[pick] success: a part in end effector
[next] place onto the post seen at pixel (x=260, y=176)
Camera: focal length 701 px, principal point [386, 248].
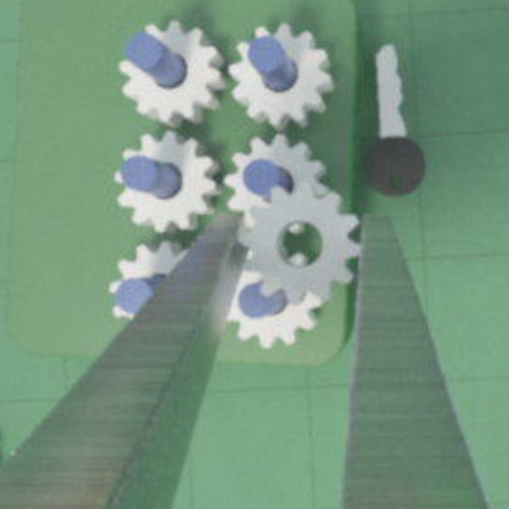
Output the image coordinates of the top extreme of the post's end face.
[260, 158]

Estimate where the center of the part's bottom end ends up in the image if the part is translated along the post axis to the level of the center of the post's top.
[308, 244]

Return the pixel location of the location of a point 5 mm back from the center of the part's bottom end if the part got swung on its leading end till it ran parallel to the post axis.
[301, 243]

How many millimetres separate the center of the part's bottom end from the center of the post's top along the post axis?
Can't tell exactly from nearly end-on: roughly 0 to 12 mm. A side view would help.

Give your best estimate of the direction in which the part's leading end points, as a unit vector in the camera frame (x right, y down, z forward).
[0.00, 0.00, 1.00]

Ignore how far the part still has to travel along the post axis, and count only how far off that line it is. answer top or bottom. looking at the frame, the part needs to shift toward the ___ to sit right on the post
top

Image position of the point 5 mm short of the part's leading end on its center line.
[302, 244]

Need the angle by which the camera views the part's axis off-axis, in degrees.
7°

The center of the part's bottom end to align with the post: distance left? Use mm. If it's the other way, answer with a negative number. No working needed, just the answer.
12.3

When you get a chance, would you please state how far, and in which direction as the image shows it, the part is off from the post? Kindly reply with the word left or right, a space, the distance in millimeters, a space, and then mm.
right 12.3 mm

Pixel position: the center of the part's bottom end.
[304, 244]

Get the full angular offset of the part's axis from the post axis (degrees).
2°
